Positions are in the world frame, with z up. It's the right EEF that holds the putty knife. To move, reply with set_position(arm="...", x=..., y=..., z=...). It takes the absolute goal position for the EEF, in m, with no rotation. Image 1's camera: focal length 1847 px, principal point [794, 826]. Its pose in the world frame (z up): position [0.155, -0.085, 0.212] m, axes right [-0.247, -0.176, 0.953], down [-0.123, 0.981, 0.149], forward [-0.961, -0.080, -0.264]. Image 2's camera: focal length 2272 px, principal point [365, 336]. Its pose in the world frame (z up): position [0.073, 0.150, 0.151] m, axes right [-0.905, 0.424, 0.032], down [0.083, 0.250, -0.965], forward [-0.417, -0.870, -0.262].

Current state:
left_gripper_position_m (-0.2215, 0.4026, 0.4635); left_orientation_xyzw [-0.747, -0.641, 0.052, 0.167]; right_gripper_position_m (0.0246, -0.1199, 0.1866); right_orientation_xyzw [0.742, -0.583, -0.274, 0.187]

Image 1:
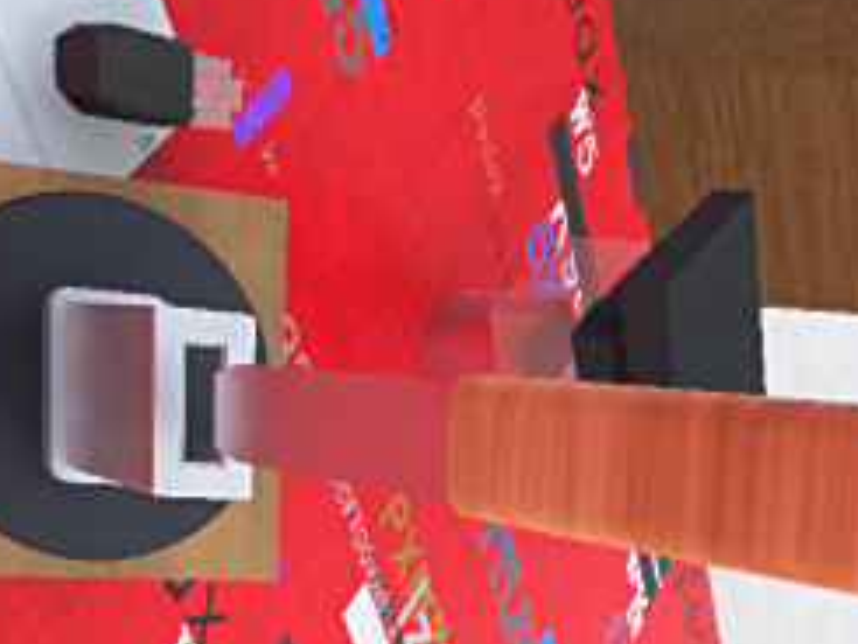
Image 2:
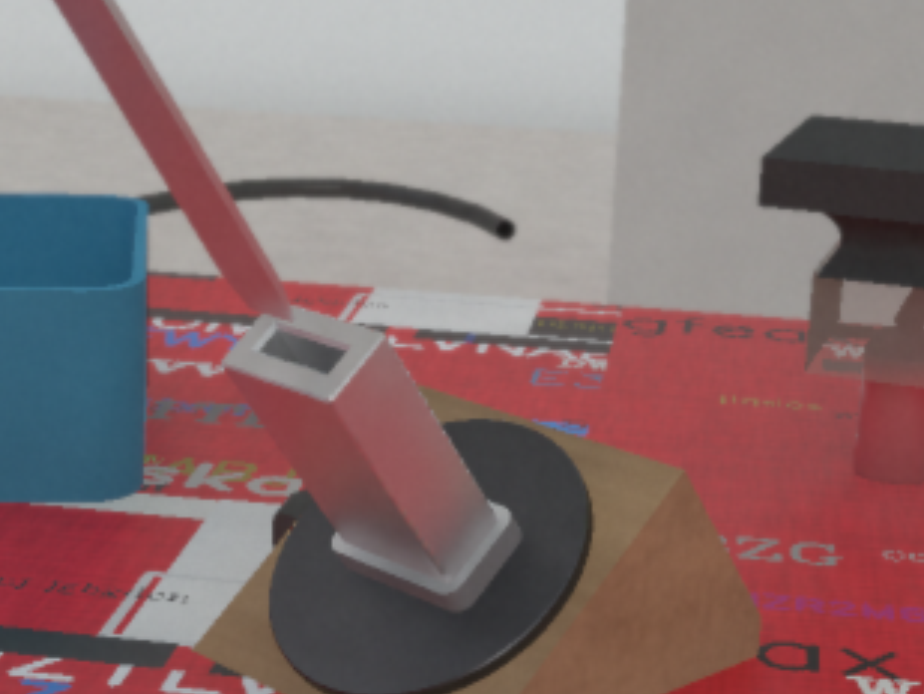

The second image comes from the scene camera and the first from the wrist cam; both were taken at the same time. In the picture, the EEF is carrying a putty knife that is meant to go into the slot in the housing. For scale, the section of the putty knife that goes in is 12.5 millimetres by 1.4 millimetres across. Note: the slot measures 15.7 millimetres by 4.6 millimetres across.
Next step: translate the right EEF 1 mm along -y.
set_position(arm="right", x=0.0246, y=-0.1209, z=0.1866)
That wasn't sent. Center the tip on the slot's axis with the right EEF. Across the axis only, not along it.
set_position(arm="right", x=0.0240, y=-0.1203, z=0.1871)
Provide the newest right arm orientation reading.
[0.742, -0.583, -0.274, 0.187]
